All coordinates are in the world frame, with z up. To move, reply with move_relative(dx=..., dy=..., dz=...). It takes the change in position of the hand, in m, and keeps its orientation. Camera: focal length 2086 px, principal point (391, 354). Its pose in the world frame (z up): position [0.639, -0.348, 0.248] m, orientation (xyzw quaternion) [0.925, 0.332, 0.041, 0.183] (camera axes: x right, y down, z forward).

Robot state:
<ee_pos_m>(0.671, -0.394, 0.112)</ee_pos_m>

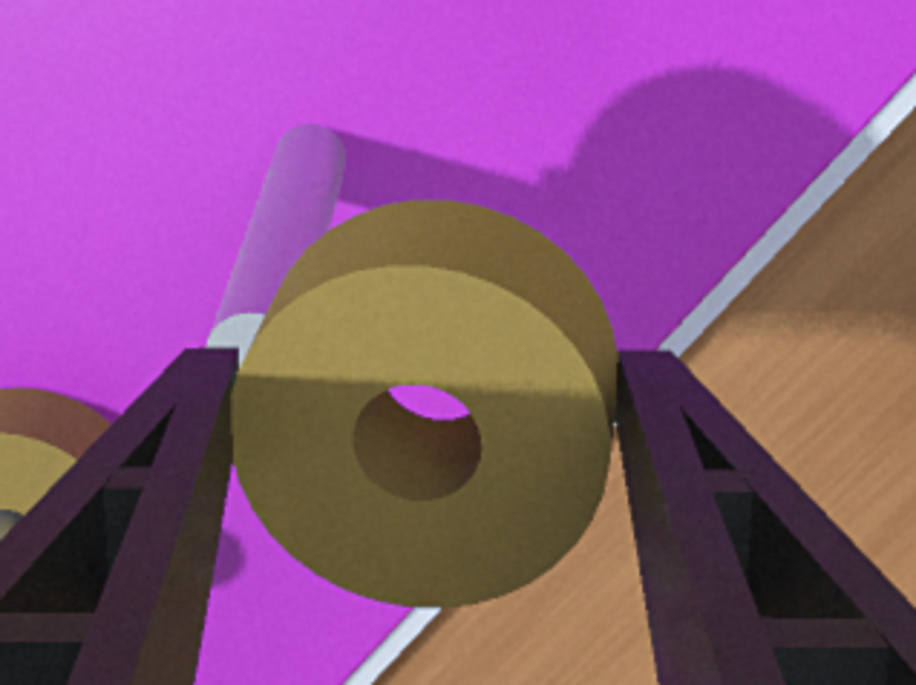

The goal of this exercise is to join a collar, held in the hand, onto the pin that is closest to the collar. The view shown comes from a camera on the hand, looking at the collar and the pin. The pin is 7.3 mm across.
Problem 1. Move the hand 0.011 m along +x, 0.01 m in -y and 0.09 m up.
move_relative(dx=0.011, dy=-0.010, dz=0.090)
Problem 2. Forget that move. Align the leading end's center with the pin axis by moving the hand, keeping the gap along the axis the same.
move_relative(dx=-0.009, dy=-0.012, dz=0.000)
